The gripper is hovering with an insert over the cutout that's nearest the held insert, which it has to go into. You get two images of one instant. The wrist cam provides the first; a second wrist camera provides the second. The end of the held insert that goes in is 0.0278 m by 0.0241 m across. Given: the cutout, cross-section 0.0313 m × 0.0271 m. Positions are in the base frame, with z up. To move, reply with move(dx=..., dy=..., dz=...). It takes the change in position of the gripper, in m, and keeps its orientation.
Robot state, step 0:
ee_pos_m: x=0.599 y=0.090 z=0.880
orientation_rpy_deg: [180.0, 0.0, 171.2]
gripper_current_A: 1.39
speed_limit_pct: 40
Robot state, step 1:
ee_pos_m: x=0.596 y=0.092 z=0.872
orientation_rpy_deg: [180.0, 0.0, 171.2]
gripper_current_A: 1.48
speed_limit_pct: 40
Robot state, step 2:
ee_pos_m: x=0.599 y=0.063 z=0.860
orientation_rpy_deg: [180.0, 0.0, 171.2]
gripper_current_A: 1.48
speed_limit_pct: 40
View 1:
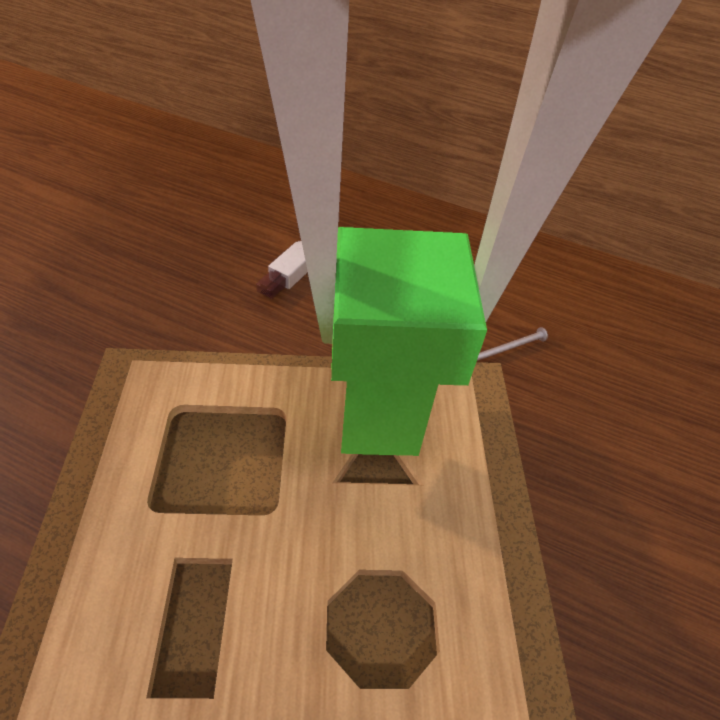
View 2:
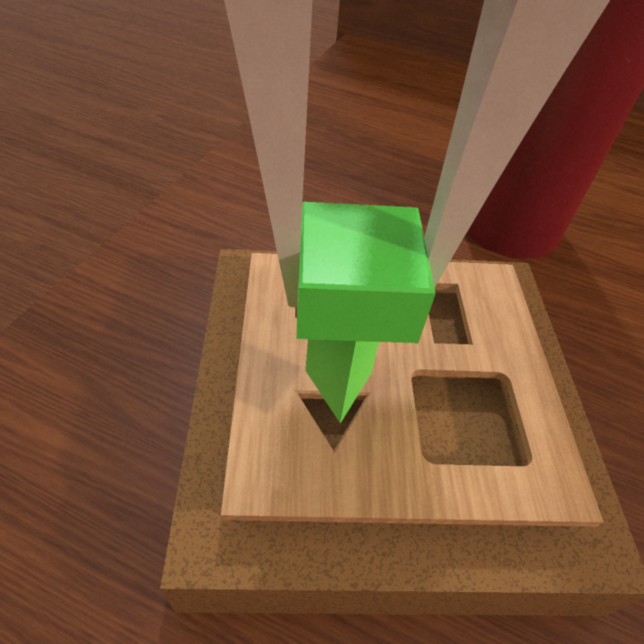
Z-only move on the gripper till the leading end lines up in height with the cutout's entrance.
move(dx=0.000, dy=0.000, dz=-0.018)
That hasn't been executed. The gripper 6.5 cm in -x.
move(dx=-0.065, dy=0.000, dz=0.000)
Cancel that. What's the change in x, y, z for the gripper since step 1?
x=0.003 y=-0.029 z=-0.012
